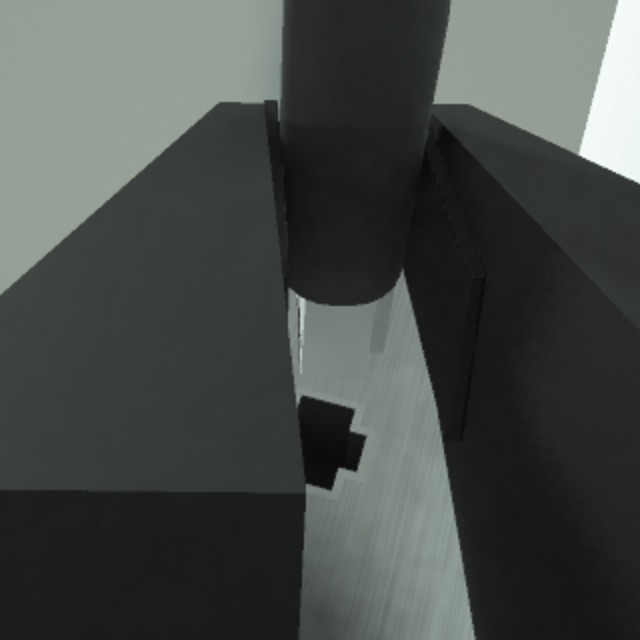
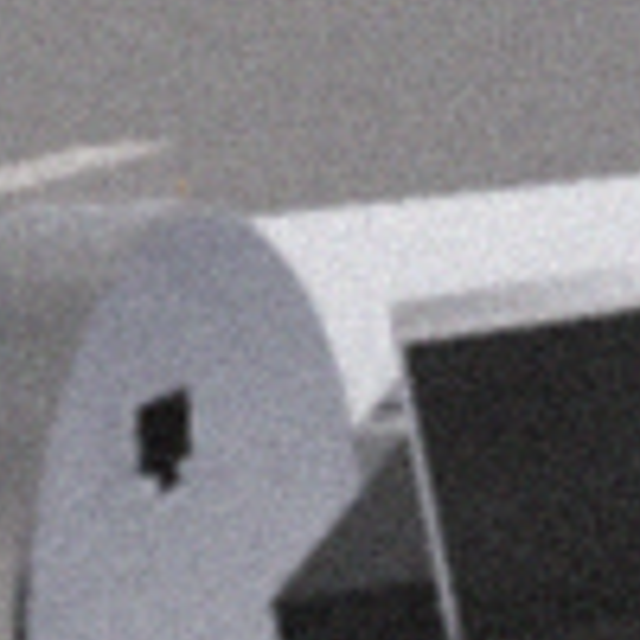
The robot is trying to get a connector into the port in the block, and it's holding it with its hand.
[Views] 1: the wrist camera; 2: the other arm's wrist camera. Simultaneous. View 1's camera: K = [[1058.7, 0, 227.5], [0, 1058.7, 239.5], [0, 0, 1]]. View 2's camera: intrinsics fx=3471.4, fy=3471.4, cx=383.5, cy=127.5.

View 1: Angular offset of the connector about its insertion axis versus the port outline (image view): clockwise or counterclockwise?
counterclockwise

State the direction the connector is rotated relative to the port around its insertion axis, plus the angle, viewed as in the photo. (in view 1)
counterclockwise, 17°

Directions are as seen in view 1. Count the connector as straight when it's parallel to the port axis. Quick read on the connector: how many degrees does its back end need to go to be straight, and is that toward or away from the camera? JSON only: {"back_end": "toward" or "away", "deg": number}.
{"back_end": "away", "deg": 5}

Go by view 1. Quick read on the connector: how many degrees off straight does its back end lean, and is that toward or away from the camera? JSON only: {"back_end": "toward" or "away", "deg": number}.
{"back_end": "toward", "deg": 5}

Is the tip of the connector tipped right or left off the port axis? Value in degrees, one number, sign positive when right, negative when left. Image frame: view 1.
0

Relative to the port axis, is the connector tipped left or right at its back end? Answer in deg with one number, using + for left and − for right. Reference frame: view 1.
0
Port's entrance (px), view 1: [316, 441]
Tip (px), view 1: [329, 333]
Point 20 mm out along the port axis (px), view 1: [327, 342]
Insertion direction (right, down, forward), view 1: [0.00, 0.67, 0.74]
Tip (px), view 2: [380, 433]
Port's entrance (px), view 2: [164, 432]
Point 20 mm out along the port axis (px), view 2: [364, 431]
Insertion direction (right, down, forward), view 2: [-0.93, 0.03, 0.38]
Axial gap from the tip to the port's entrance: 0.0216 m
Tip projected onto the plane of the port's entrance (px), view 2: [164, 433]
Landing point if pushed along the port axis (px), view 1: [317, 441]
